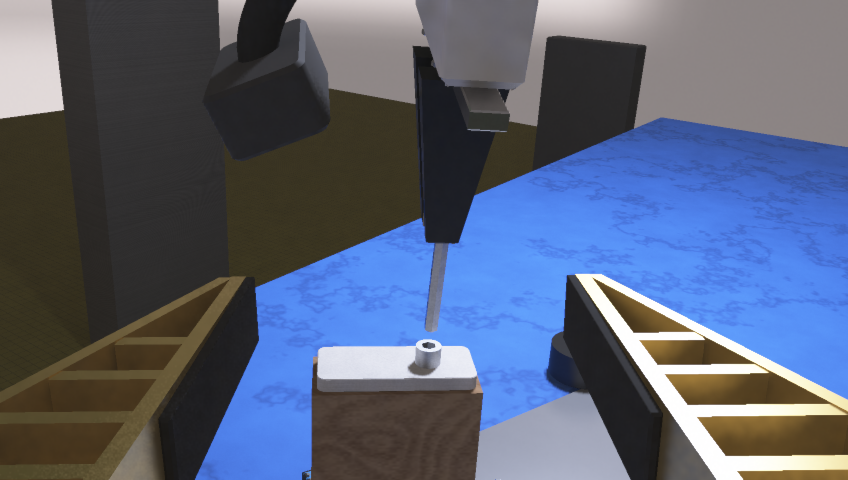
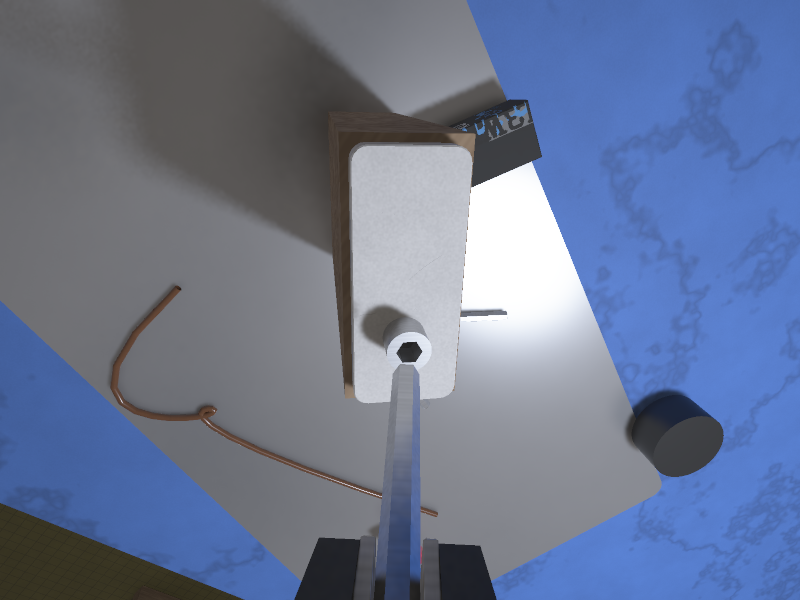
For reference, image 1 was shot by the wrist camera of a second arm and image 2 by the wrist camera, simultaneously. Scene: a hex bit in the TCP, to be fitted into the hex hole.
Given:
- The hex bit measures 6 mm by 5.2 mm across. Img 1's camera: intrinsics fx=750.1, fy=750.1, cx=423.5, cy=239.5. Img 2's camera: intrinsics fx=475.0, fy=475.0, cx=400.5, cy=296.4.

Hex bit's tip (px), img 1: (430, 328)
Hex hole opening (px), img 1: (428, 345)
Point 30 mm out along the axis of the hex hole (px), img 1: (432, 281)
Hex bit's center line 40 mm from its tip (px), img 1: (440, 248)
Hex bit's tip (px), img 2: (406, 373)
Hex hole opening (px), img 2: (409, 352)
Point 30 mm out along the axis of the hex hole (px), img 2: (437, 433)
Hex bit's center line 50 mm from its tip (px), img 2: (397, 592)
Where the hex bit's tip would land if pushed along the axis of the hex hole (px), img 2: (399, 352)
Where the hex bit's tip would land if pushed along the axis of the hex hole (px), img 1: (429, 348)

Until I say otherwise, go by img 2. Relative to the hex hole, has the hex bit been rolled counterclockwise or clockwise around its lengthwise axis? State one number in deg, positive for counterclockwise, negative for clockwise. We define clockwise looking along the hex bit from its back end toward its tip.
0

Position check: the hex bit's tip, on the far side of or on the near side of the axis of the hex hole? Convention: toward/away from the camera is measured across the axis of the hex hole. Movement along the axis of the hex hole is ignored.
Near side

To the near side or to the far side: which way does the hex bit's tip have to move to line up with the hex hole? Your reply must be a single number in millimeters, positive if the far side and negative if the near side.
0.7

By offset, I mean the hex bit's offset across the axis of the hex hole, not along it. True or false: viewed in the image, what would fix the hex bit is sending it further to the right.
True

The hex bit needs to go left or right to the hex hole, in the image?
Right
